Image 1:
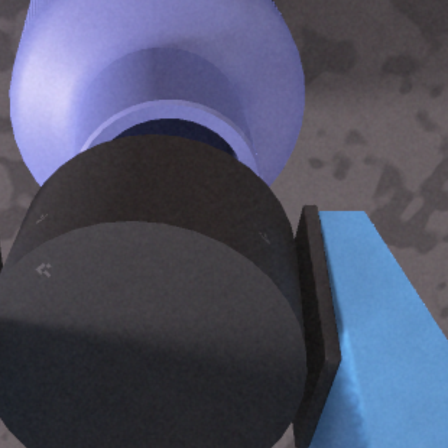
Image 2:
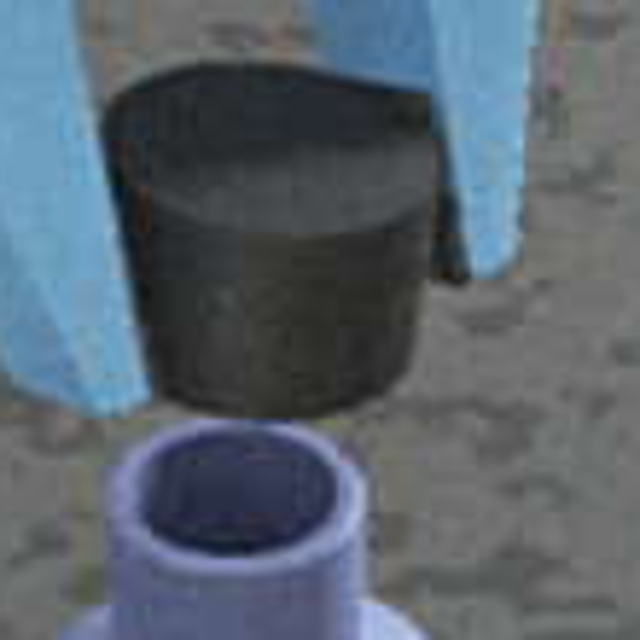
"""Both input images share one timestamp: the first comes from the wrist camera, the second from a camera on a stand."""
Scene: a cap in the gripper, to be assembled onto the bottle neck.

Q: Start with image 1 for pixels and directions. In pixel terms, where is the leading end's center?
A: (156, 264)

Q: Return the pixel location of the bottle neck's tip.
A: (166, 193)

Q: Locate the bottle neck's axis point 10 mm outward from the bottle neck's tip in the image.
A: (172, 240)

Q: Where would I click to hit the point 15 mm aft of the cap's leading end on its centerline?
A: (140, 361)

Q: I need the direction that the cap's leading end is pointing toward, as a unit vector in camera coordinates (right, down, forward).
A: [0.10, -0.52, 0.85]

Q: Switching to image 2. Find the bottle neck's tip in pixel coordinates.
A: (234, 491)

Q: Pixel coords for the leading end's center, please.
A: (250, 331)

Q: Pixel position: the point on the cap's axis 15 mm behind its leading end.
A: (270, 157)

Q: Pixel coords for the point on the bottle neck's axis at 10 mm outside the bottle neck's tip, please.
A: (232, 386)

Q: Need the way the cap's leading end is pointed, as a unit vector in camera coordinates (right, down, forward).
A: [-0.16, 0.82, 0.56]

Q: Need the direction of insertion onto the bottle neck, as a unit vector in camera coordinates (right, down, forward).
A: [-0.07, 0.78, 0.62]

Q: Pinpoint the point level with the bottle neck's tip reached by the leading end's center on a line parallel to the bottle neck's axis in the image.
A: (253, 484)

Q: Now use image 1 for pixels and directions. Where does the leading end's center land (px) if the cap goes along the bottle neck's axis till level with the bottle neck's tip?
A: (150, 192)

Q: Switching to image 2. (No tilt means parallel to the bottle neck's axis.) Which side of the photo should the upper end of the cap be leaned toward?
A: The left.

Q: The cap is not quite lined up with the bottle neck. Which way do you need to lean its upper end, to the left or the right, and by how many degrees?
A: To the left, 6°

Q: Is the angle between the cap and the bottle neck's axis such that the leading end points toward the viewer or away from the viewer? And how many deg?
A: Toward, 3°

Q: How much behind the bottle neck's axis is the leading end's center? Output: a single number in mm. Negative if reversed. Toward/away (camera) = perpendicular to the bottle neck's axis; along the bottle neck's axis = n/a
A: 0.8
